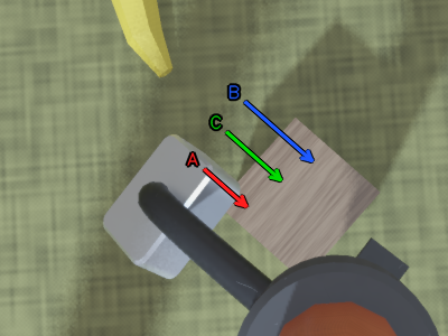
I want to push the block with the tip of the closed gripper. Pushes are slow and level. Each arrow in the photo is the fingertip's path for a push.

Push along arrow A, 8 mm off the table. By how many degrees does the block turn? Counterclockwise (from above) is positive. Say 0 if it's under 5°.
9
